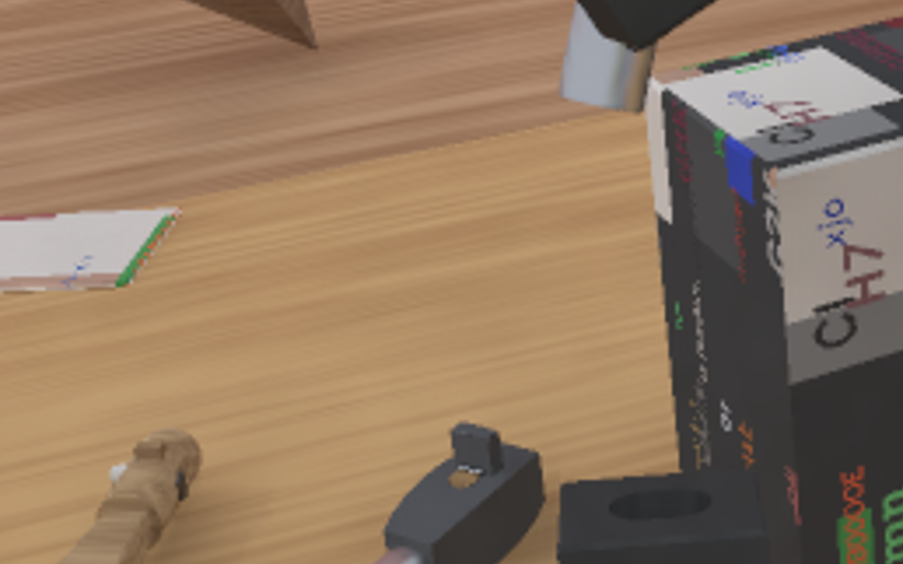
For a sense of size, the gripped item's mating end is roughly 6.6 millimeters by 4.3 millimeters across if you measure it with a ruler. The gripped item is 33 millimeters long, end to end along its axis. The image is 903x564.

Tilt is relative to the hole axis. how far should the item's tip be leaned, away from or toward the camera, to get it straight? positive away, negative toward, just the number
+7°
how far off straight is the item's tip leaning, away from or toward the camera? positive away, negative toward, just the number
-7°
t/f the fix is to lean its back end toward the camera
true
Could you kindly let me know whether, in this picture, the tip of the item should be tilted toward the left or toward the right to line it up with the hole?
The tip should be tilted toward the right.
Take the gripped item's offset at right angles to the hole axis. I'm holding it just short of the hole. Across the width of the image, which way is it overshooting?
To the left.
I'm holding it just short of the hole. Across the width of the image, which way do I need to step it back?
To the right.
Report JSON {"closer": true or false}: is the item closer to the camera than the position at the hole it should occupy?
{"closer": false}
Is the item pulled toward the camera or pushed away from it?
pushed
